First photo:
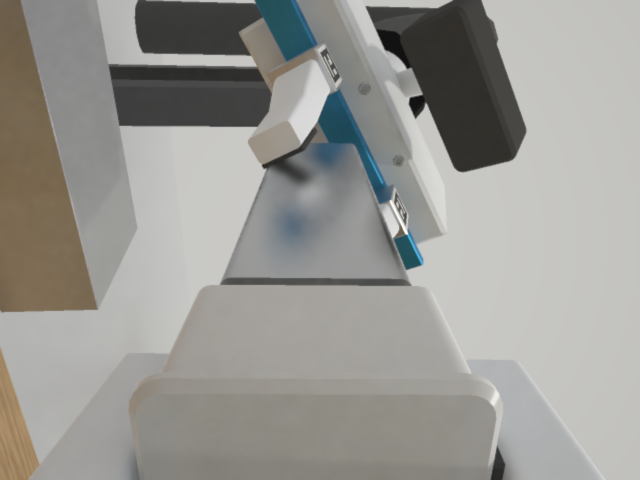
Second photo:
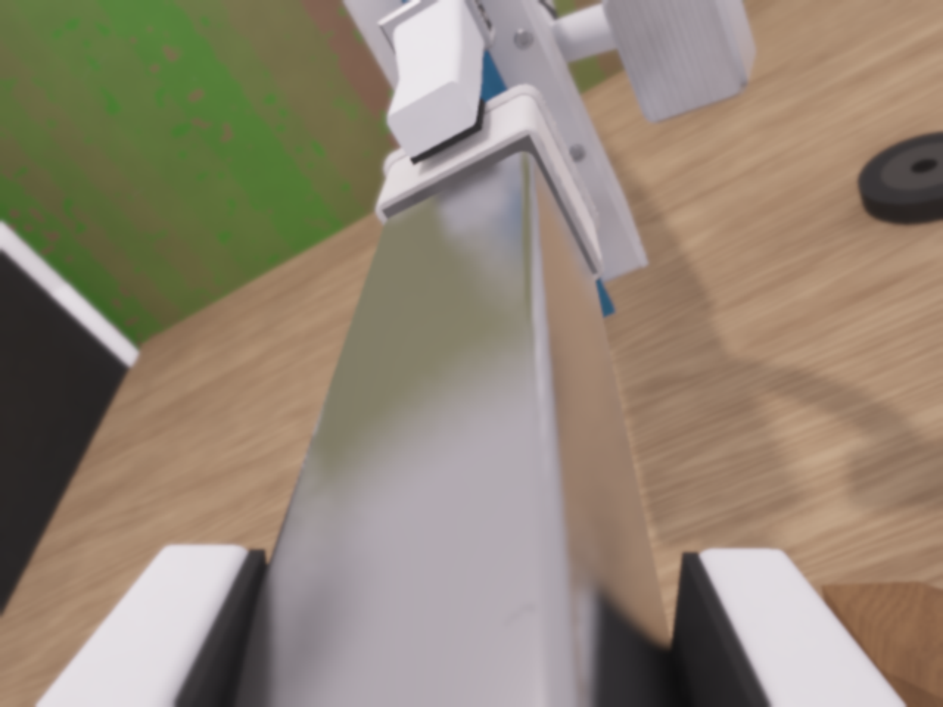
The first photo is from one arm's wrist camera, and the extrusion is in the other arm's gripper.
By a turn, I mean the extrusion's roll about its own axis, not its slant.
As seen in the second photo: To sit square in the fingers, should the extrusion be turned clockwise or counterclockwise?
clockwise

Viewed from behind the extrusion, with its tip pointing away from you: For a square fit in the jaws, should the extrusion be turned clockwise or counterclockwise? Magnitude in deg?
clockwise, 28.6°

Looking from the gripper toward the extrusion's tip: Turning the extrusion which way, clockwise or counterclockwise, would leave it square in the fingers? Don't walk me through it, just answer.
clockwise
